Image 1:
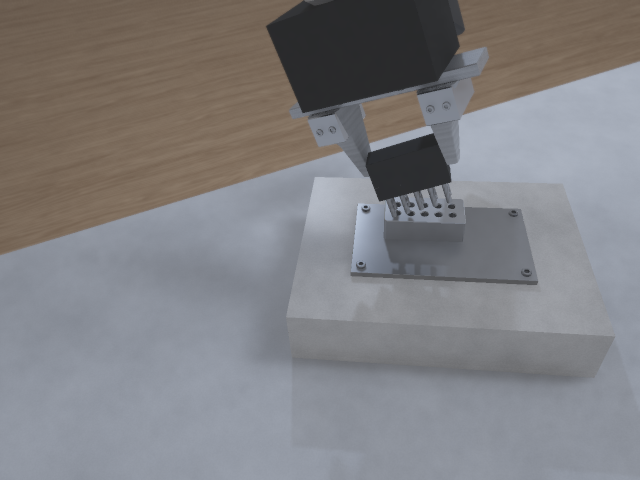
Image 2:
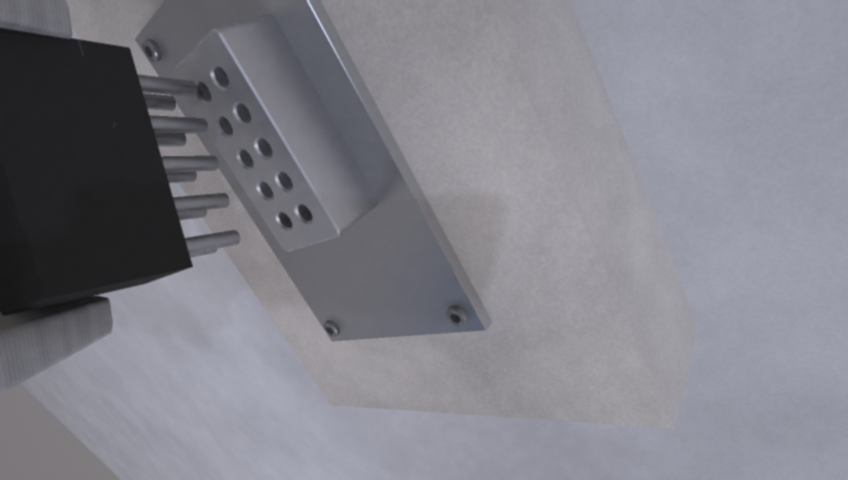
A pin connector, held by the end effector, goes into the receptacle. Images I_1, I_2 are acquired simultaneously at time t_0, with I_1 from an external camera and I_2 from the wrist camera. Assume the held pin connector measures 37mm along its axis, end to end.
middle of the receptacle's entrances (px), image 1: [424, 209]
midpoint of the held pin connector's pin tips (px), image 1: [421, 205]
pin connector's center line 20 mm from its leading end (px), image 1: [411, 175]
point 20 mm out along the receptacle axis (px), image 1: [427, 182]
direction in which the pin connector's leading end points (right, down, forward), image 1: [0.37, 0.80, 0.47]
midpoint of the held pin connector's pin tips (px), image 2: [202, 168]
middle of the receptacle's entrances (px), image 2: [253, 154]
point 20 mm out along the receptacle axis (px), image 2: [174, 195]
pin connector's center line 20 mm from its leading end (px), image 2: [103, 173]
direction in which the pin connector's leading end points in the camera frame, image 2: [0.52, -0.15, 0.84]
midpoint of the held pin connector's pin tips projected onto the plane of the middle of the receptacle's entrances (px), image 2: [233, 153]
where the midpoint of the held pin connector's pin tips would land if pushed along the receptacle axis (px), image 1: [420, 216]

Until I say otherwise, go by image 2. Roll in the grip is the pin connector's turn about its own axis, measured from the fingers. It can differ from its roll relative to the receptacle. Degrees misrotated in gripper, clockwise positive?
-16°

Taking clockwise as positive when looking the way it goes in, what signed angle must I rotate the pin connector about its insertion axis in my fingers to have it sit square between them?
16°

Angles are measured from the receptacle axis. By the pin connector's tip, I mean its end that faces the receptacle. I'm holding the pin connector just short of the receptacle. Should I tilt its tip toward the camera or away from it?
Toward the camera.

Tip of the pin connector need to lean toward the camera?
Yes

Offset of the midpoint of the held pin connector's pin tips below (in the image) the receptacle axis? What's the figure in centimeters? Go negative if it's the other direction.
-0.21

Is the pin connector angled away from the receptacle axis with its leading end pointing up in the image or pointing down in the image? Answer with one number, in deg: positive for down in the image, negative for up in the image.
20

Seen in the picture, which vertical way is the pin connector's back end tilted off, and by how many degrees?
Up, 20°

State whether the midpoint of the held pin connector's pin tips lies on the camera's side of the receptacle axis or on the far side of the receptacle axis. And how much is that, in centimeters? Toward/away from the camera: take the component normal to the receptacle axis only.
0.66 cm to the far side

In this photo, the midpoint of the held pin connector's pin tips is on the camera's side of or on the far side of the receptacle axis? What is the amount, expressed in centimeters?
0.66 cm to the far side
